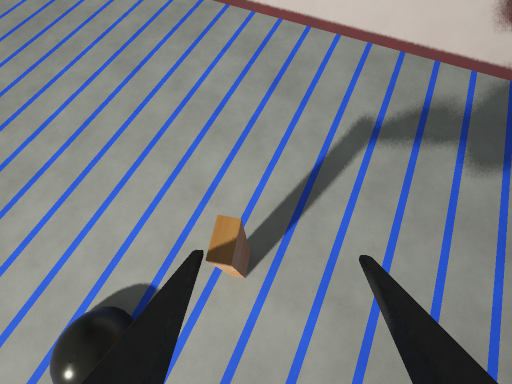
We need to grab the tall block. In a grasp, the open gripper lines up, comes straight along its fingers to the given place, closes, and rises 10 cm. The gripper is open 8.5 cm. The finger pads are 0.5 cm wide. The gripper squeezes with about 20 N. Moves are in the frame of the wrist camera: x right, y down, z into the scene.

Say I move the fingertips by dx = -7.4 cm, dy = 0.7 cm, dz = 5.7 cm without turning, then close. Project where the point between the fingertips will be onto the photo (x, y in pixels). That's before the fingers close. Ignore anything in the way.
(178, 244)

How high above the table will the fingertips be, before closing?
5.0 cm

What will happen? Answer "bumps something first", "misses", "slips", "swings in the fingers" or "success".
bumps something first
